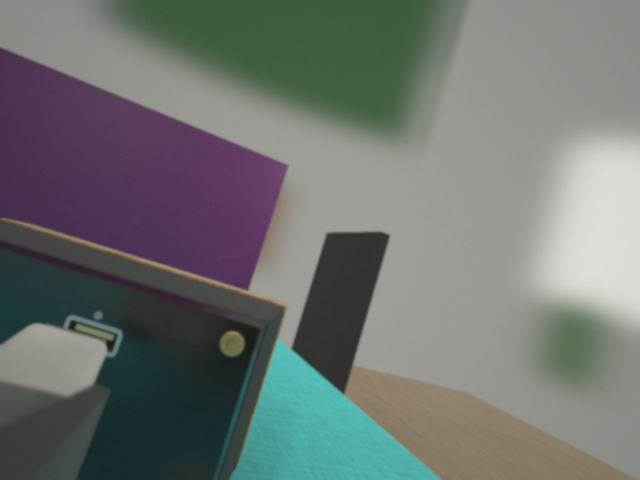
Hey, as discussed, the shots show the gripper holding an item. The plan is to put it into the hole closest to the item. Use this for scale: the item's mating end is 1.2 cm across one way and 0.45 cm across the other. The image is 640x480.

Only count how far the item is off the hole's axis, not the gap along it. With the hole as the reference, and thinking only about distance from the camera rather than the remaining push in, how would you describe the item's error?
Closer to the camera than the target

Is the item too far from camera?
No

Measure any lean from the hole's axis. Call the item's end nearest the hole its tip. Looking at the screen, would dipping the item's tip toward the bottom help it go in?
Yes

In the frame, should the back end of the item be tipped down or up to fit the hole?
up

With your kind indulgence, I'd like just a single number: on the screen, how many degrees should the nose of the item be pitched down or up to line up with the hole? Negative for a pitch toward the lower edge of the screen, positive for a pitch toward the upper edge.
-11°

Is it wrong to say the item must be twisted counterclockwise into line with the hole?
No

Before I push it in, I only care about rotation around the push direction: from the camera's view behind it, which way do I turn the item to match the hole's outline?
Counterclockwise

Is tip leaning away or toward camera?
away
